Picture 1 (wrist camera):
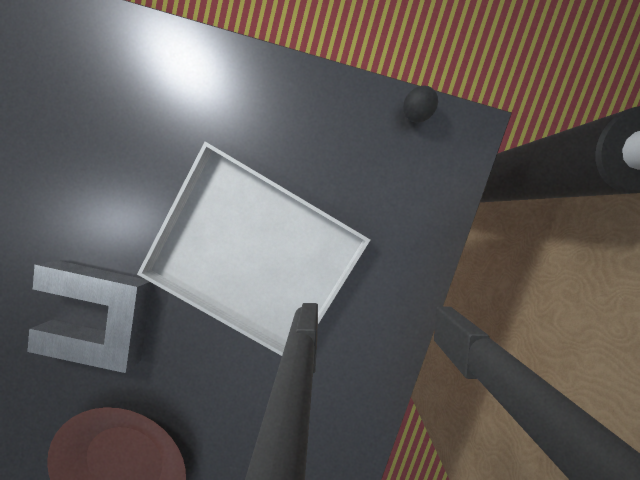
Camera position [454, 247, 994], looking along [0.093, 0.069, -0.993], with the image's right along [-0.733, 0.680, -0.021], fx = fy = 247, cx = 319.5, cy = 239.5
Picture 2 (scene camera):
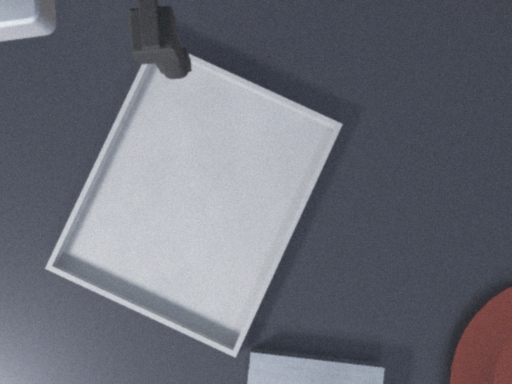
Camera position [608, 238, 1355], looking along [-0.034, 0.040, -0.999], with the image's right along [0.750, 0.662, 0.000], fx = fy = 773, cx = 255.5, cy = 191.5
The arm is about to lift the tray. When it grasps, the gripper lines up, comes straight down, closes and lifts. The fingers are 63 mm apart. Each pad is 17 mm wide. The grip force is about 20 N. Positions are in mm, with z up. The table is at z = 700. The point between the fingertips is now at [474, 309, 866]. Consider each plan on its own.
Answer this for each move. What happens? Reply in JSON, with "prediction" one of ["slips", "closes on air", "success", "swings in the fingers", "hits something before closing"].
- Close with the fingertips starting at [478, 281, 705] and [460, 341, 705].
{"prediction": "success"}
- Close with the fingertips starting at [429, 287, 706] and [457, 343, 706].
{"prediction": "slips"}
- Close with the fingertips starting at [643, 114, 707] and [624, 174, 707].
{"prediction": "success"}
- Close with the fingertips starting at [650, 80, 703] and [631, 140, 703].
{"prediction": "hits something before closing"}
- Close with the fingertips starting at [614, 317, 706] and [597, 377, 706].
{"prediction": "hits something before closing"}
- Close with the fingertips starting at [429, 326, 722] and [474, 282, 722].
{"prediction": "closes on air"}
